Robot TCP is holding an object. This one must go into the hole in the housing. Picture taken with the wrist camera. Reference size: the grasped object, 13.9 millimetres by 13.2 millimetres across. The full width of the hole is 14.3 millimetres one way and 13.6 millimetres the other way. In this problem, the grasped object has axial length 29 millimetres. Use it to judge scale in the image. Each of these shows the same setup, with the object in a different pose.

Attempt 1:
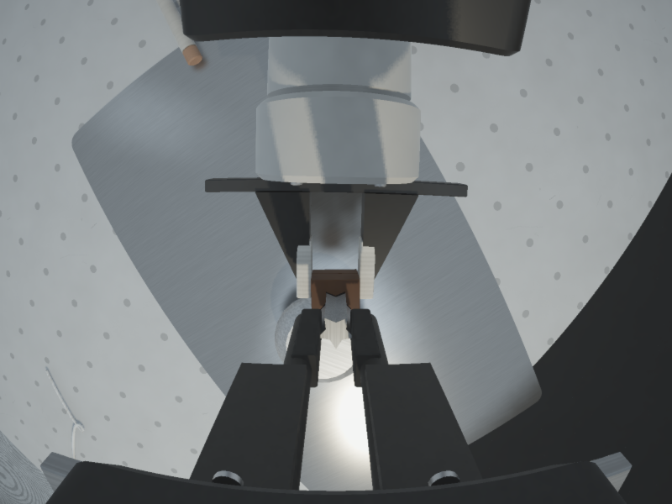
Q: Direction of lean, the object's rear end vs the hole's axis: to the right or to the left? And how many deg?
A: 1° left
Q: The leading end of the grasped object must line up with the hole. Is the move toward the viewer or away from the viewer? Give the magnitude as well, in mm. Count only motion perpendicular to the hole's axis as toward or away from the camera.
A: 0.0 mm
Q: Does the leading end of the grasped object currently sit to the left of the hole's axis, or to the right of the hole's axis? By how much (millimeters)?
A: 0.1 mm right
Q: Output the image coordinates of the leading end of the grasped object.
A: (336, 305)
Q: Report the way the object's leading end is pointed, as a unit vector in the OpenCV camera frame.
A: [0.00, -0.22, 0.98]

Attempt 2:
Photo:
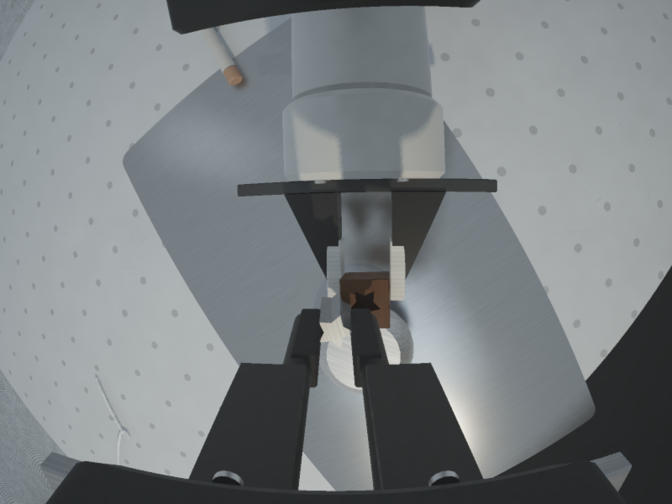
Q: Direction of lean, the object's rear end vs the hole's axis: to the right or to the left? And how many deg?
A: 9° right
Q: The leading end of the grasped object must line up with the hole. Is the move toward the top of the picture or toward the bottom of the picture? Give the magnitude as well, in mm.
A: 0.6 mm up
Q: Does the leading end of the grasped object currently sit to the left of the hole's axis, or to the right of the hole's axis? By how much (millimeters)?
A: 13.5 mm left
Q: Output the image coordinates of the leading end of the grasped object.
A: (334, 305)
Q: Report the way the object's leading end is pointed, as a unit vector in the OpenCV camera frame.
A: [0.00, -0.22, 0.98]
